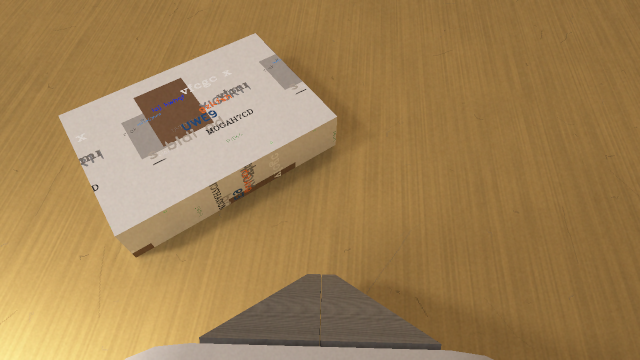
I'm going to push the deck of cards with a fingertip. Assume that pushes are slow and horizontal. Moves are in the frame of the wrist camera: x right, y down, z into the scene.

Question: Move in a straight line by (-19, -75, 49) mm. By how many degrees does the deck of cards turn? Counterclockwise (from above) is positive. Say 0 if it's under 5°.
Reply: 30
